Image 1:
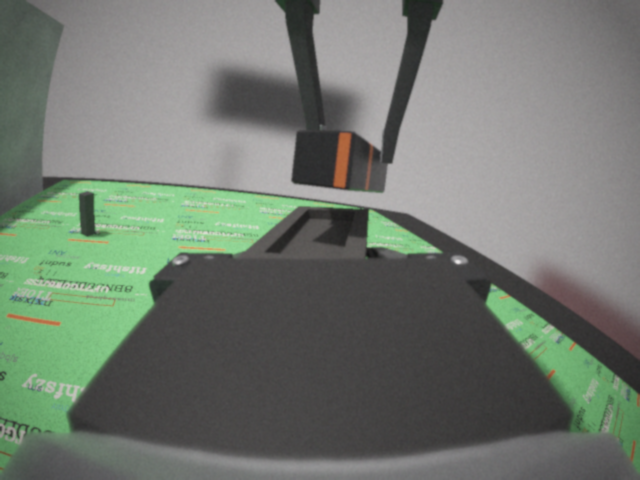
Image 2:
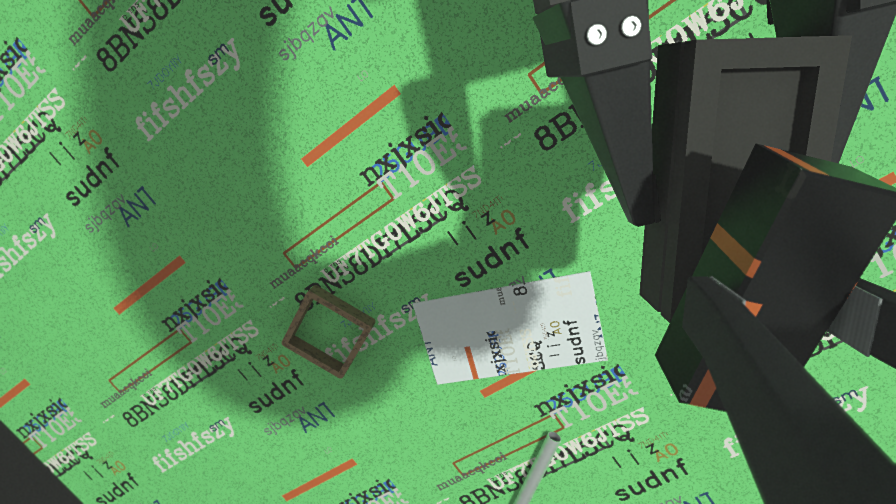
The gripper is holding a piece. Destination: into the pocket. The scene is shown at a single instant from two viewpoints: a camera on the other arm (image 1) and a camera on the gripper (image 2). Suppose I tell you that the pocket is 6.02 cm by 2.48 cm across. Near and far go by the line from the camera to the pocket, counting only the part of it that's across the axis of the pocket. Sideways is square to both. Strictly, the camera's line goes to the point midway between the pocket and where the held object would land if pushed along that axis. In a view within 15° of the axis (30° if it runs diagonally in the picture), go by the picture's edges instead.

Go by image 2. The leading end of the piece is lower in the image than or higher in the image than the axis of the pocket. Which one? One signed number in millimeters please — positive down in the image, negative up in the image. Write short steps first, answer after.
Leading end at [743, 267], pocket at [754, 189]
Gap along the axis ≈ 13.5 mm
Pushed straight in, it lands at [714, 251]
Its miss has a component of 73.1 px down in the image
Scale that way ≈ 3.93 px/mm
Offset = 73.1 / 3.93 = 18.6 mm
Answer: 18.6
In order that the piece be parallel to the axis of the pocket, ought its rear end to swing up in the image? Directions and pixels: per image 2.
Yes
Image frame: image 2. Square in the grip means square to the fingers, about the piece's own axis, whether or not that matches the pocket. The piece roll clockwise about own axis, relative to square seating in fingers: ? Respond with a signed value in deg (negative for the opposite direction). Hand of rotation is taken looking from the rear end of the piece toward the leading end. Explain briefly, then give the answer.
Across its leading end, its midline runs from [695, 358] to [799, 157]
Square in the fingers, that would run from [719, 361] to [770, 154]
So it's rolled about 13° clockwise
Answer: 13
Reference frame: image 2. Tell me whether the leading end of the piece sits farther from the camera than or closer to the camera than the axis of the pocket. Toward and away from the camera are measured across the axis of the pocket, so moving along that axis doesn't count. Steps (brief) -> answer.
Image 2: leading end at [743, 267], pocket at [754, 189]
Image 1: leading end at [346, 189], pocket at [320, 227]
Let g be the gap along the axis, d the offset away from image 2's camera, and s the offset downward in image 2
s ≈ 18.6 mm
In image 2 it looks 4.9 mm out along the axis: 0.55 g + 0.83 d - 0.08 s = 4.9
In image 1 it looks 17.1 mm out along the axis: 0.96 g + 0.17 d + 0.24 s = 17.1
Solving: g = 13.4 mm, d = -1.2 mm
Answer: Closer
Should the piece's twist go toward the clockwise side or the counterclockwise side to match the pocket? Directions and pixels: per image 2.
counterclockwise
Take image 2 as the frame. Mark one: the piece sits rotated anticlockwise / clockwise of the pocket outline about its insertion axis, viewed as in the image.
clockwise
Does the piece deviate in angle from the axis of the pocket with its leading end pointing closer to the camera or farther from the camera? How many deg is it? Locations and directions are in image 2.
1 deg farther
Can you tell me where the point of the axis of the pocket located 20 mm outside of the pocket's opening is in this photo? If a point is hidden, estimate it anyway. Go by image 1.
[320, 178]
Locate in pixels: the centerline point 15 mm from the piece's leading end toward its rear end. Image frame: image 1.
[350, 156]
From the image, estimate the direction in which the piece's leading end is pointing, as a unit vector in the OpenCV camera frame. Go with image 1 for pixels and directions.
[-0.11, 0.97, 0.21]
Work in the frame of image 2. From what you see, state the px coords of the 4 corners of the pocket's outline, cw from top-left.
[721, 69], [819, 66], [784, 294], [696, 299]
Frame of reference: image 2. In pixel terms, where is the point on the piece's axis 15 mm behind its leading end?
[773, 298]
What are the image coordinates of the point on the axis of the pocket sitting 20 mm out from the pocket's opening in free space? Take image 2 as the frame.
[805, 205]
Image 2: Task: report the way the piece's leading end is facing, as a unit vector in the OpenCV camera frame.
[0.02, -0.43, 0.90]
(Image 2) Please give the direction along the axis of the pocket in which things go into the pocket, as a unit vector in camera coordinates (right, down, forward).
[-0.06, -0.29, 0.96]
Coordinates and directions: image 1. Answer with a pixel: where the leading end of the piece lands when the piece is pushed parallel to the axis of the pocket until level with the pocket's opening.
[345, 217]
